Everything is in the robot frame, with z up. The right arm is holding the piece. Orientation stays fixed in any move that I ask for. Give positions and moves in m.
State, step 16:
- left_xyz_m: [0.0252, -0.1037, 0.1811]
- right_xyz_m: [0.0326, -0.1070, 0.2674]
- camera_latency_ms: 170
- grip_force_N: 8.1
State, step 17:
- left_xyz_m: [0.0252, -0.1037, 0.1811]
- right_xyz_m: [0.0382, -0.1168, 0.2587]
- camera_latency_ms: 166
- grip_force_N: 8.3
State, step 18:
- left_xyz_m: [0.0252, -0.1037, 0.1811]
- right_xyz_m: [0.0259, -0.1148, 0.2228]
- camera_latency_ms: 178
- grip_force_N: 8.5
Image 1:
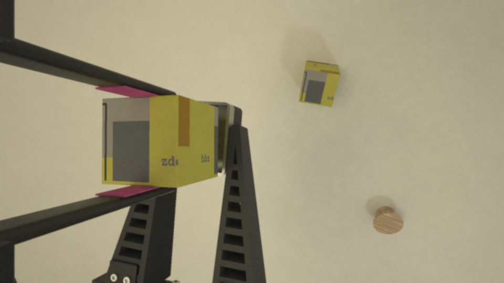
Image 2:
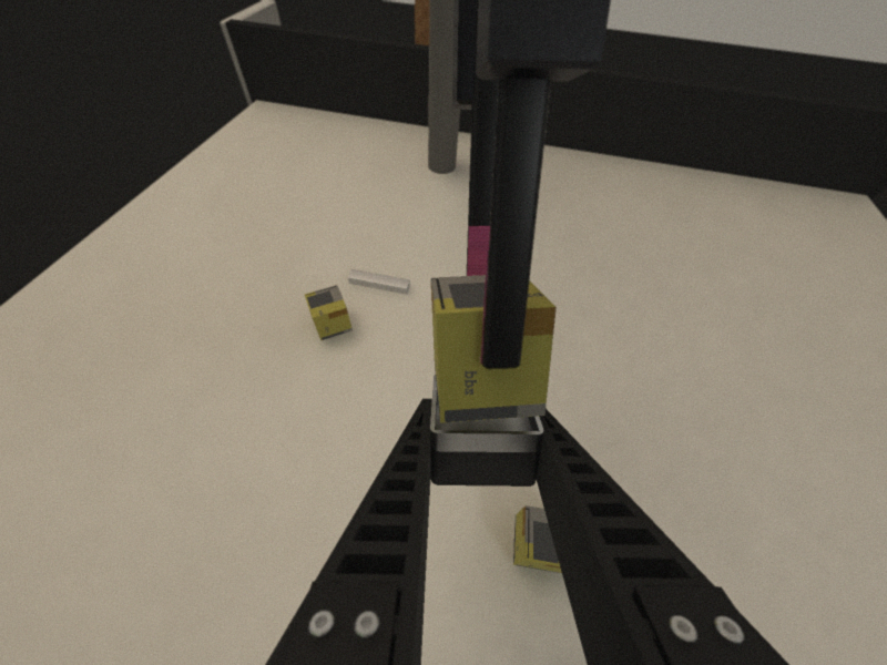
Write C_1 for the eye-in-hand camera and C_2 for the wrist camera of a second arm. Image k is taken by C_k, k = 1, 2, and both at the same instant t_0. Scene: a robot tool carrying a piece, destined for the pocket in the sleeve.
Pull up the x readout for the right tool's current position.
0.0259 m
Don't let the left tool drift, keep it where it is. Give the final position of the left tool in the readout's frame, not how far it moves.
[0.0252, -0.1037, 0.1811]
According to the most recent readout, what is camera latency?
178 ms
